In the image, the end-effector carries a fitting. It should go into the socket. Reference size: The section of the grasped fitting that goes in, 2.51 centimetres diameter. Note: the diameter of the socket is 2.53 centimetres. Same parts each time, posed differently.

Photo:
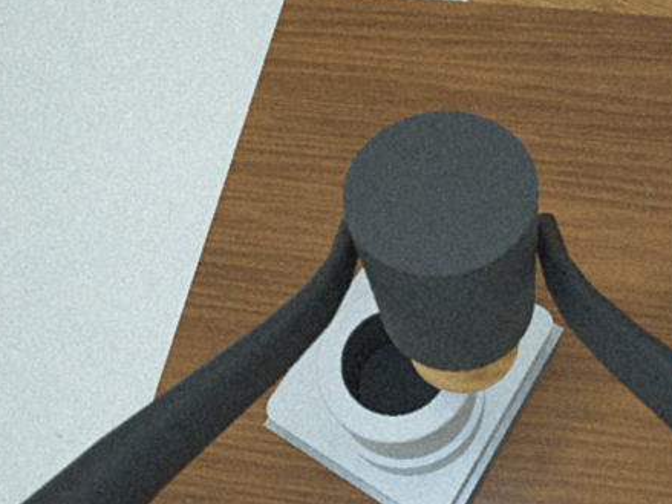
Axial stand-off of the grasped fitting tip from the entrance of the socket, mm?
8.9 mm

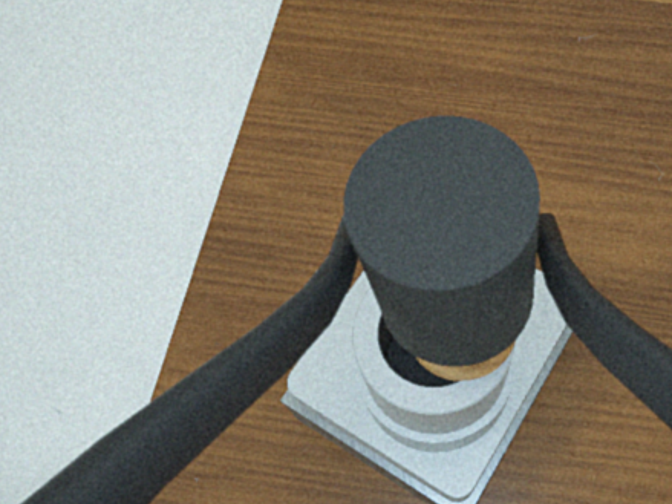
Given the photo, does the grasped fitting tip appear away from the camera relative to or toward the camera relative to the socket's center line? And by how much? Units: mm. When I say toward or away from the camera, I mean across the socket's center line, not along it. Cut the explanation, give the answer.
0.2 mm toward
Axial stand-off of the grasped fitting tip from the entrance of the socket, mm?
3.3 mm

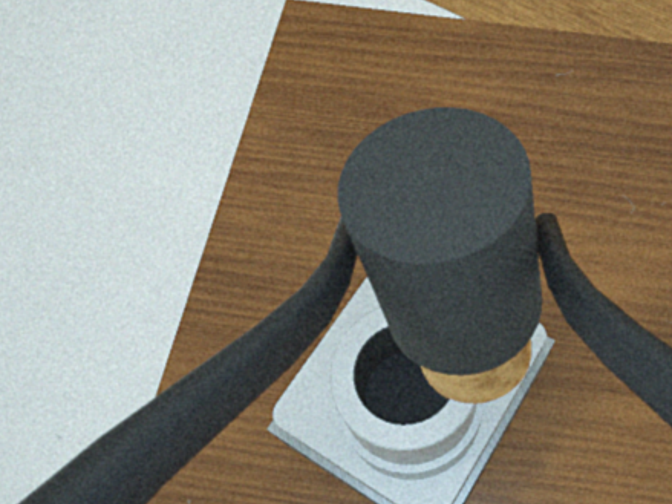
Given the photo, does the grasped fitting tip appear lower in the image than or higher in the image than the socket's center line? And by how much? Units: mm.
1.3 mm lower
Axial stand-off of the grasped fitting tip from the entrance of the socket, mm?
22.2 mm

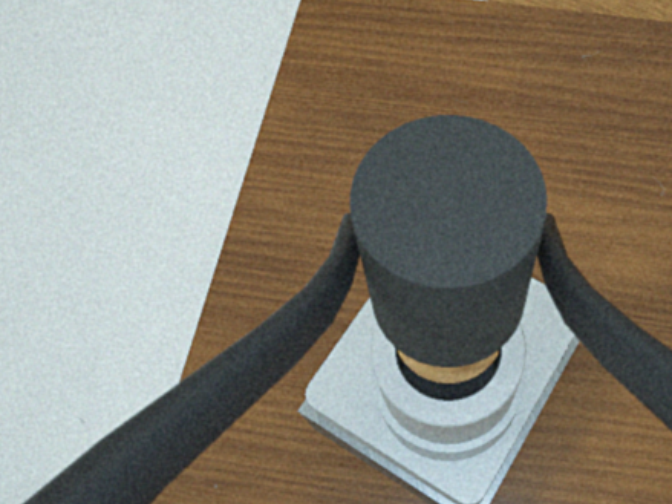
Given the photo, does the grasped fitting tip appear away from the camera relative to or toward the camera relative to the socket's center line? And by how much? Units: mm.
0.0 mm
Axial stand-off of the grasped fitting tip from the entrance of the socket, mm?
13.4 mm

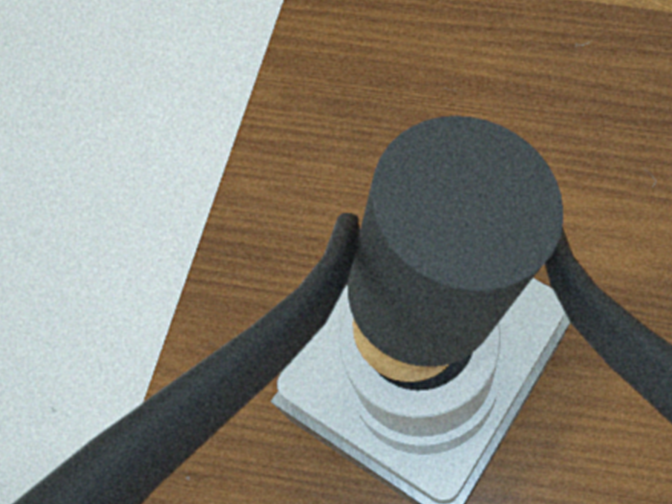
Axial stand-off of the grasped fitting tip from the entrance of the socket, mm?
6.5 mm

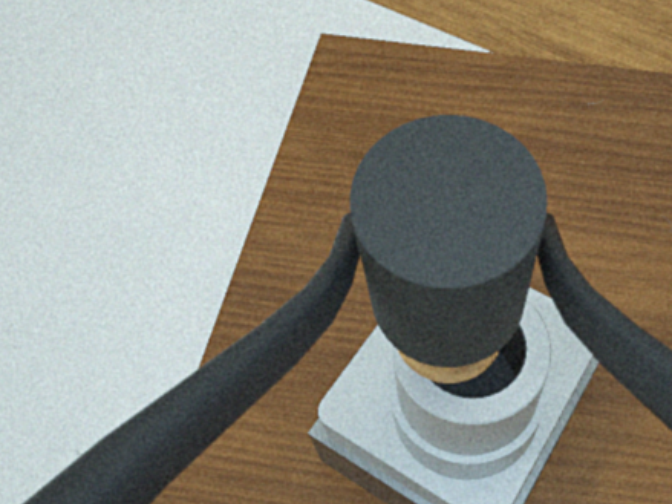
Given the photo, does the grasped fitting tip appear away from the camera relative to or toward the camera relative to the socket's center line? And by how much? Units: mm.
0.7 mm toward
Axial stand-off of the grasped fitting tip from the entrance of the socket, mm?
9.1 mm
